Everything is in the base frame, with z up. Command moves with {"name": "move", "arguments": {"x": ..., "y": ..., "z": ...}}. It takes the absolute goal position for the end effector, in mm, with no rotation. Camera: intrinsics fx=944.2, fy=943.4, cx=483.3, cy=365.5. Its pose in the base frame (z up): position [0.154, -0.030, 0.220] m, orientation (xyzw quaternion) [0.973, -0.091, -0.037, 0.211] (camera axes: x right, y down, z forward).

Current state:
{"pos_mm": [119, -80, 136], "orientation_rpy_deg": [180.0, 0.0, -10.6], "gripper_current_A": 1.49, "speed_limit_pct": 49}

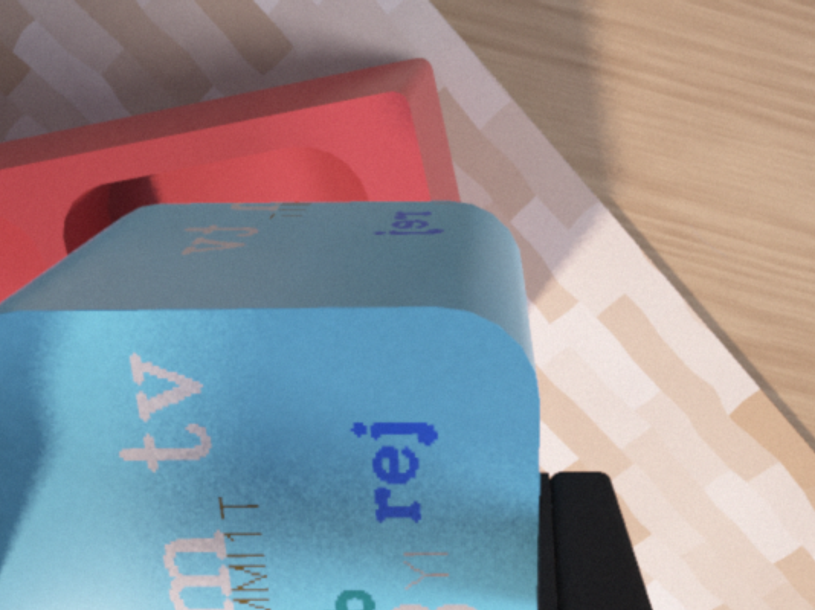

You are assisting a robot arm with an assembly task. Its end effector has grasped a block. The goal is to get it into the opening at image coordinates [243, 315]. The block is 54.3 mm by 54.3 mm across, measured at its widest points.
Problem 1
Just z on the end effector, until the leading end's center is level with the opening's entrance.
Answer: {"name": "move", "arguments": {"x": 119, "y": -80, "z": 80}}

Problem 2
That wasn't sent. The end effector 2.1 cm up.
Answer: {"name": "move", "arguments": {"x": 119, "y": -80, "z": 157}}
